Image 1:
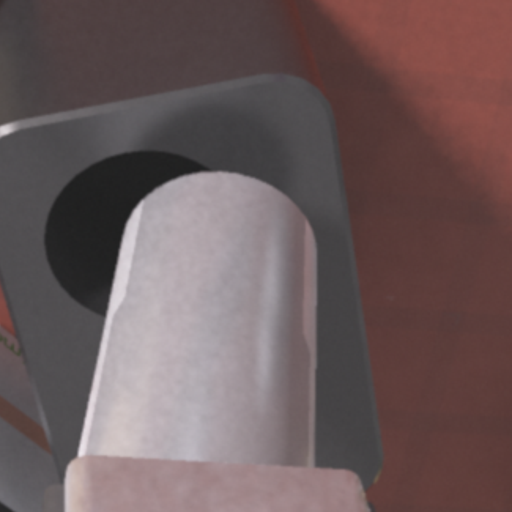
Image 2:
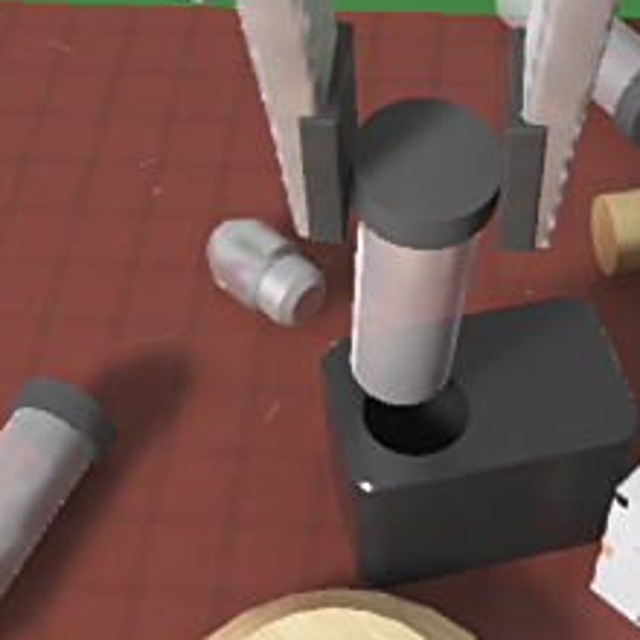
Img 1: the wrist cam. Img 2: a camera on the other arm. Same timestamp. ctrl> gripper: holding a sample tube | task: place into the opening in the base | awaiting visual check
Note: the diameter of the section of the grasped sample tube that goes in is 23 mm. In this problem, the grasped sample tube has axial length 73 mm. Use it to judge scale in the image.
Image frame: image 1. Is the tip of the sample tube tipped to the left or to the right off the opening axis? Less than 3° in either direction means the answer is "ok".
Right
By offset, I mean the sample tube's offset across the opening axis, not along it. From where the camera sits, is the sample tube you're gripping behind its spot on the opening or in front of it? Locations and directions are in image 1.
In front
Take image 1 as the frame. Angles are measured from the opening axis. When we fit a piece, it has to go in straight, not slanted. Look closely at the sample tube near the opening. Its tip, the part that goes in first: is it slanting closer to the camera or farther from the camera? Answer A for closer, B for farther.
A
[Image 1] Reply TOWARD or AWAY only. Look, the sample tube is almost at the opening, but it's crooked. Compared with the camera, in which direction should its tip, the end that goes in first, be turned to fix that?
AWAY
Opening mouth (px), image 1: (145, 239)
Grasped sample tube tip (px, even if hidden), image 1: (220, 250)
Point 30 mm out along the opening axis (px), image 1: (157, 384)
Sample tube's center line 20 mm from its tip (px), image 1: (208, 356)
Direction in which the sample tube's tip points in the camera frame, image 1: [0.04, -0.57, 0.82]
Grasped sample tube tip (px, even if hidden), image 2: (401, 361)
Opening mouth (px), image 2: (416, 411)
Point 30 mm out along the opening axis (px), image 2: (416, 328)
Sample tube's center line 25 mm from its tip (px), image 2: (408, 303)
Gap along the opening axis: 7.7 mm
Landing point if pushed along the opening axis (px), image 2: (401, 382)
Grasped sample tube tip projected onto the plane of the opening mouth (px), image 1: (214, 217)
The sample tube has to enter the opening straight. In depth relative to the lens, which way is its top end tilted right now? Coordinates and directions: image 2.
Toward the lens
